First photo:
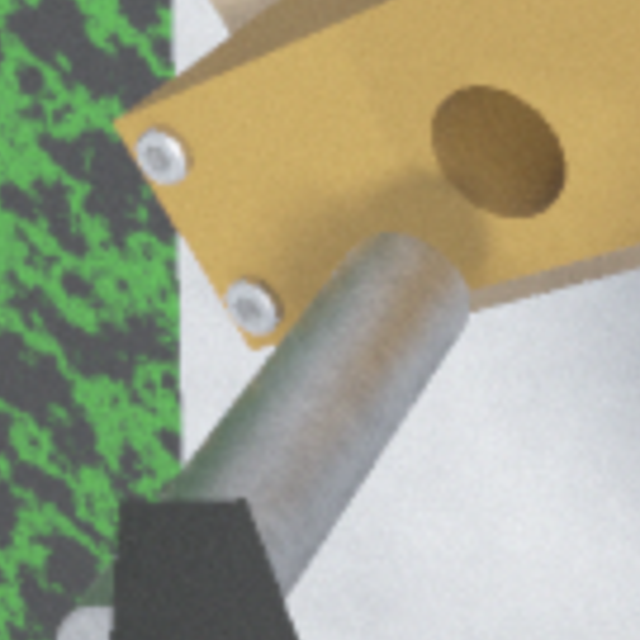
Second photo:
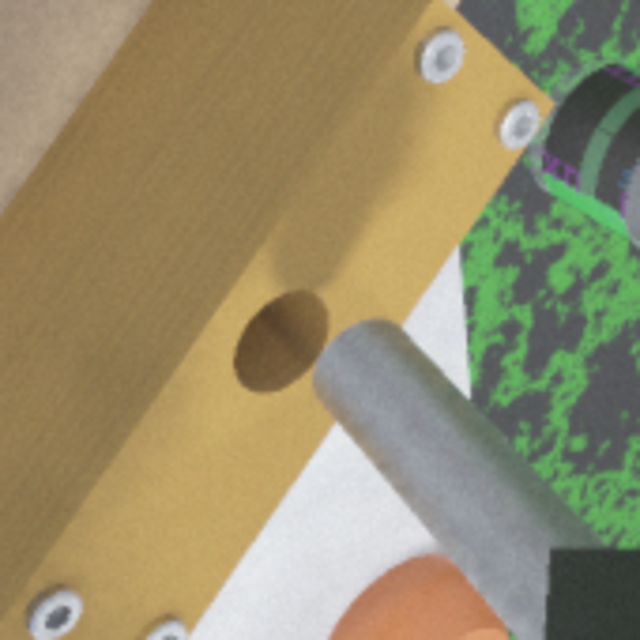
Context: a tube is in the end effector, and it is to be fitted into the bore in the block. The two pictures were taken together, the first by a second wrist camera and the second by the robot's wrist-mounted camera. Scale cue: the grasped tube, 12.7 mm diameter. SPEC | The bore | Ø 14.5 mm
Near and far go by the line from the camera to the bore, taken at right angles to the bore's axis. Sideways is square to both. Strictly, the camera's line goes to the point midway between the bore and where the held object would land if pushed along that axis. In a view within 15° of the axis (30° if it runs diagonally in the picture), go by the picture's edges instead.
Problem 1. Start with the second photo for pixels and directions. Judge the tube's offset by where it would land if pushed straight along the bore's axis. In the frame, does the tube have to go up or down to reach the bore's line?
It has to go down in the frame.
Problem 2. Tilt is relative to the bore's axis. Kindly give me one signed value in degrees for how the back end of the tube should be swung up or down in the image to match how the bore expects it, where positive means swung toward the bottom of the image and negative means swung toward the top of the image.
-8°
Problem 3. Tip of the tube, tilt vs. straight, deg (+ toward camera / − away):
-3°
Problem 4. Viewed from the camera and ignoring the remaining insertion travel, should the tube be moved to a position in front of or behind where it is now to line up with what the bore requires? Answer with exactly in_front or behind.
behind
